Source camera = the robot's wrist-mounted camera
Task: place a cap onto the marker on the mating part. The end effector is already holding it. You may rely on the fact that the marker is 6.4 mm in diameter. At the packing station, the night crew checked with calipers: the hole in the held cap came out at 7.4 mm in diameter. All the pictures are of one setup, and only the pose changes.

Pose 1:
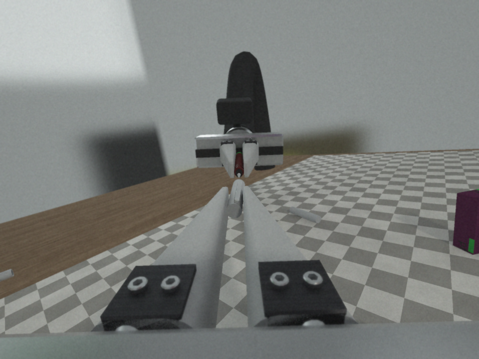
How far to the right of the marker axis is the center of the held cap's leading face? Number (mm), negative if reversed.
0.2
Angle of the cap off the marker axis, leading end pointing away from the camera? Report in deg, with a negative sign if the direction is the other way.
-1
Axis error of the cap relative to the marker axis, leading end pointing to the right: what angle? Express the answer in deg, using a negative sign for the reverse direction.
3

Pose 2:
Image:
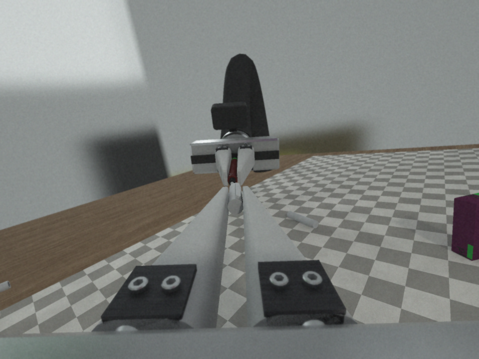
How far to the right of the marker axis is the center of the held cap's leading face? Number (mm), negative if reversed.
3.2
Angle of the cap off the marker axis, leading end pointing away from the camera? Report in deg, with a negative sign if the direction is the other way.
6
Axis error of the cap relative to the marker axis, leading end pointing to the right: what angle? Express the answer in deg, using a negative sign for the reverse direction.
-1

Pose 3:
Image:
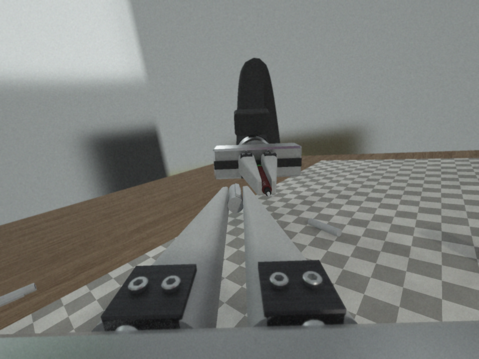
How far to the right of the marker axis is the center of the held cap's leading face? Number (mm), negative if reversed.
-29.1
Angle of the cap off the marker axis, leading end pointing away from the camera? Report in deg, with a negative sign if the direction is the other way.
8
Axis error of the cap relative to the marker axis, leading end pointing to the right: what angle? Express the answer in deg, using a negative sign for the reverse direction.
-3

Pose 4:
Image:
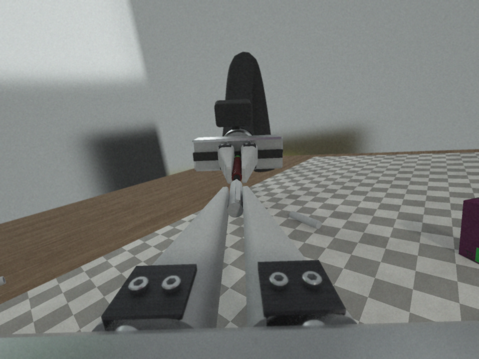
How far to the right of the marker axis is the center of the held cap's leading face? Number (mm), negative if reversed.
0.0
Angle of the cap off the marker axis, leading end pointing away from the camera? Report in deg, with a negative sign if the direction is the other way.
0
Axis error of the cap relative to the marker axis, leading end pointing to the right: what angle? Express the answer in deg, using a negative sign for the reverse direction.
0

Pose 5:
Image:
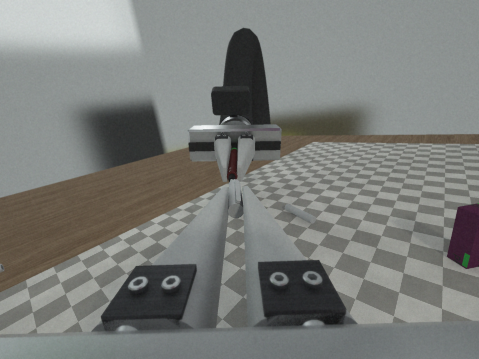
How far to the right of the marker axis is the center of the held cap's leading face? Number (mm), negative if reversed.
2.8
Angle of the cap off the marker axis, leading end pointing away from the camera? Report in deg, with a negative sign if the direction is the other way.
5
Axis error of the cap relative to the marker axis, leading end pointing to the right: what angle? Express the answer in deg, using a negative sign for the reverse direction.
-2

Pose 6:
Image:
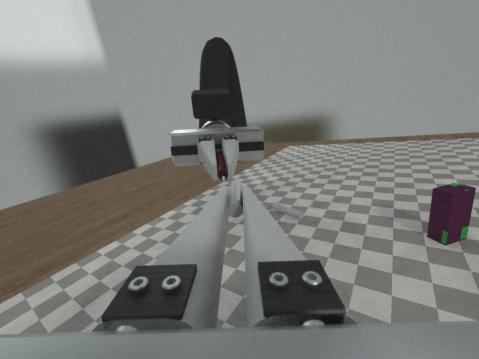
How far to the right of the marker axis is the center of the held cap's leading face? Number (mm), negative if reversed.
9.3
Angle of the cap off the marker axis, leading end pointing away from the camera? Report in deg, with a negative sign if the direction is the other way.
4
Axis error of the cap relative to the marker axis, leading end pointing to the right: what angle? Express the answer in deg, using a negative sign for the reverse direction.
6

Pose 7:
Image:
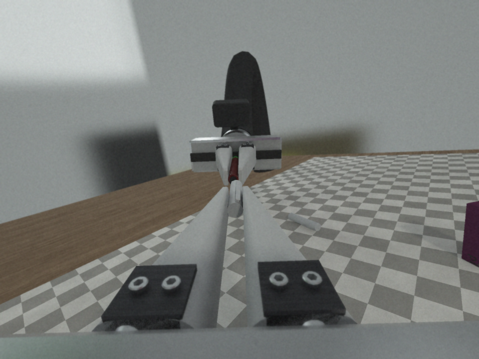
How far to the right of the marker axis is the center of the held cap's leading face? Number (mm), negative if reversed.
3.2
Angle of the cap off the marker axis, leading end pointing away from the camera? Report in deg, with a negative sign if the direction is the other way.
0
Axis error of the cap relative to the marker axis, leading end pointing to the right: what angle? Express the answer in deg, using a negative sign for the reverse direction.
0
